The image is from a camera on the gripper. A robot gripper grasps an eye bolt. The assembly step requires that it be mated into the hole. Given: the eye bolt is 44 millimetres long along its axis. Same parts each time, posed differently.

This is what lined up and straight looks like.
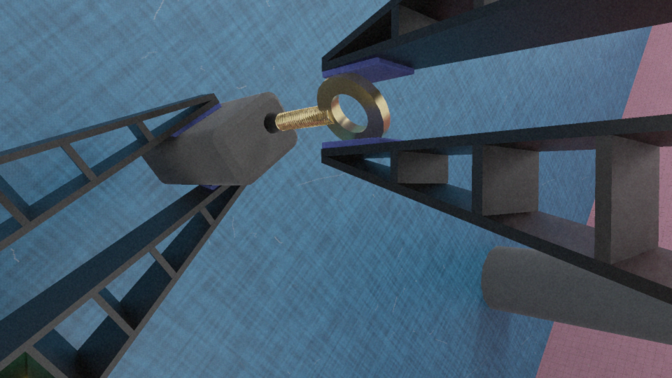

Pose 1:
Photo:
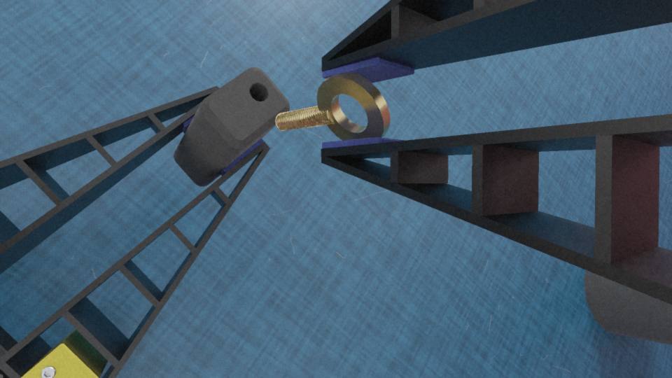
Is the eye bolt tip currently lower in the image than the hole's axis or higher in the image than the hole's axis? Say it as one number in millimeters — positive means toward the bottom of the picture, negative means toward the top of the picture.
+16.5
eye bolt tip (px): (282, 121)
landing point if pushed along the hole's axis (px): (266, 136)
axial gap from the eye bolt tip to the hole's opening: 15.7 mm

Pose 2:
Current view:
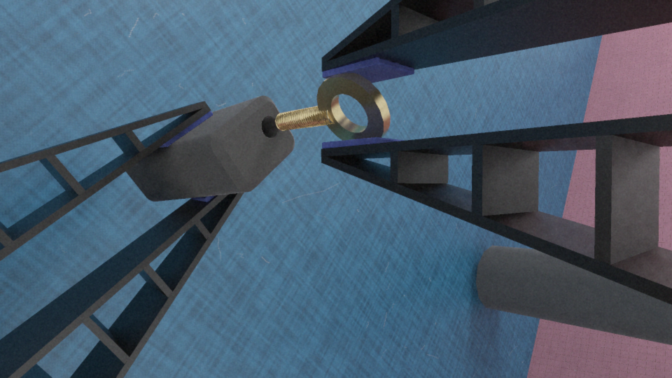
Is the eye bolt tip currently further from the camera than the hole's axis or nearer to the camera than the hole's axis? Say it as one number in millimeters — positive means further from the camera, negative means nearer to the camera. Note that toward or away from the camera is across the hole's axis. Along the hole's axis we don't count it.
+3.9
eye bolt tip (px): (282, 121)
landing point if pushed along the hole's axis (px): (278, 122)
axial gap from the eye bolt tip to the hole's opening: 1.9 mm

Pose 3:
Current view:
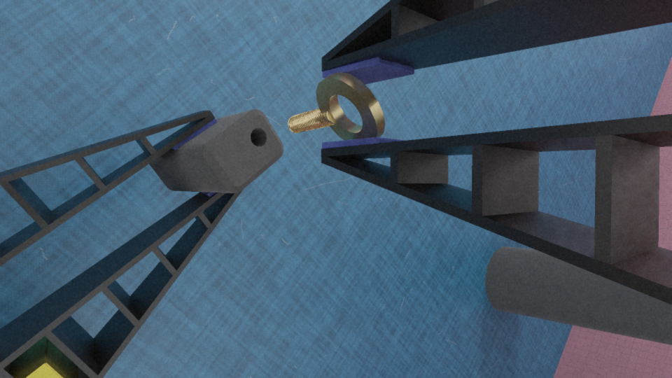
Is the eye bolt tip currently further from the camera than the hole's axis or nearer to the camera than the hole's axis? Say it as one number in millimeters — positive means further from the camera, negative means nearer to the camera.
+0.7
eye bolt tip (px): (295, 124)
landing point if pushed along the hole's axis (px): (259, 130)
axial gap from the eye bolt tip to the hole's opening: 24.0 mm

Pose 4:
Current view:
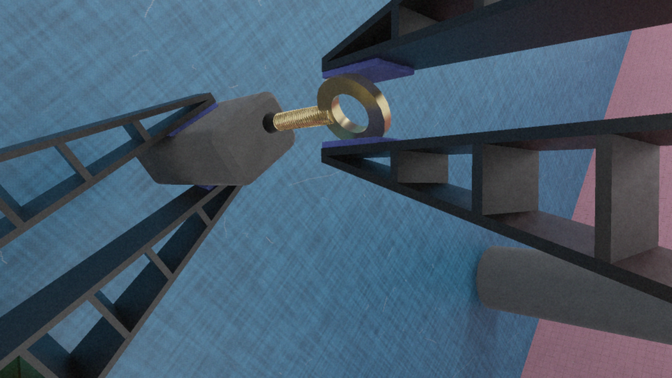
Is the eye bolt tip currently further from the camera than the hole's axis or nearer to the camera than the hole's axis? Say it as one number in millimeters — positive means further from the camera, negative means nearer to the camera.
-0.3
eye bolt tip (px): (279, 121)
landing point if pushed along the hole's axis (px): (270, 123)
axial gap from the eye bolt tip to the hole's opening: 5.1 mm
